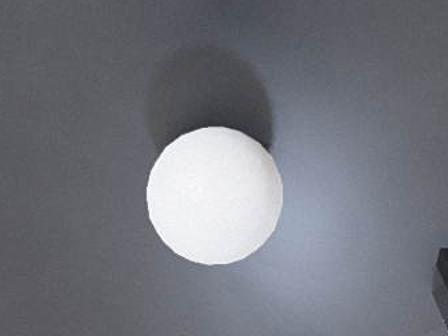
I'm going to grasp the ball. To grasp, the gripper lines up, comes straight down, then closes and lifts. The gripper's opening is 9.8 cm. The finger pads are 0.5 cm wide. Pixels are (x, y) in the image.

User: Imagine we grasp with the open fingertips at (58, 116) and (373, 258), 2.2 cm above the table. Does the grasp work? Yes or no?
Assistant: Yes
